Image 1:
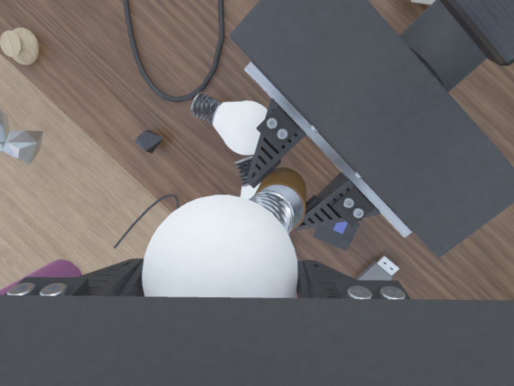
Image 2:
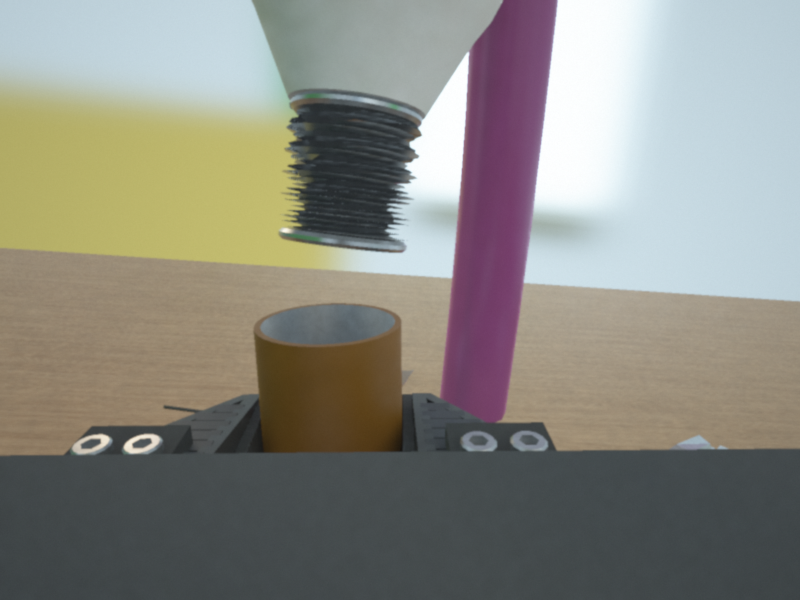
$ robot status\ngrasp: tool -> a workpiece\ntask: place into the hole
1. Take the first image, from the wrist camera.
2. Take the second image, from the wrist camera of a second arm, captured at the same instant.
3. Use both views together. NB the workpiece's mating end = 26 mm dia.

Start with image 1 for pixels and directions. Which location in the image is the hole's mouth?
(277, 208)
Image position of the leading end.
(270, 214)
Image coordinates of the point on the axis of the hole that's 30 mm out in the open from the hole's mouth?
(271, 231)
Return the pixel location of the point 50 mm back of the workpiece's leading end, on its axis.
(230, 260)
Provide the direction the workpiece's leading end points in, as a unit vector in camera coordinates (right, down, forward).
[0.33, -0.28, 0.90]
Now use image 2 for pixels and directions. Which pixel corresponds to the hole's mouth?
(328, 322)
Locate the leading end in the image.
(342, 245)
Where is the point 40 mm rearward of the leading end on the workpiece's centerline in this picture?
(366, 30)
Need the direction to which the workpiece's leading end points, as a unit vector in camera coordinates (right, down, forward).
[-0.12, 0.98, 0.13]
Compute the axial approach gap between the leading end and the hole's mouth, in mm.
15.7 mm
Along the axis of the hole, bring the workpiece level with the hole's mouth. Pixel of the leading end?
(345, 322)
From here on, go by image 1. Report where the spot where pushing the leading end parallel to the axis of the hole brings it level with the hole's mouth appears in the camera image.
(273, 204)
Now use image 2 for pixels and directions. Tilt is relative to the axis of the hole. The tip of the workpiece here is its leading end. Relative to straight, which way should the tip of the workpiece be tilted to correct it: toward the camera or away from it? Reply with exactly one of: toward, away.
away
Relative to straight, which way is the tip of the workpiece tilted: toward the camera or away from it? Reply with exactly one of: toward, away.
toward
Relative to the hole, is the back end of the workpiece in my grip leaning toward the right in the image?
Yes
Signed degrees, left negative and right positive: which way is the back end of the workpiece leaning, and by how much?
+8°
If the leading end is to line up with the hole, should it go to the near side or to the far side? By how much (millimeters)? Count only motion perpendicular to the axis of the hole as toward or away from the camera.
far side, 0.6 mm
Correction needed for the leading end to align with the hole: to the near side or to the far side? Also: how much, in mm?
far side, 0.6 mm
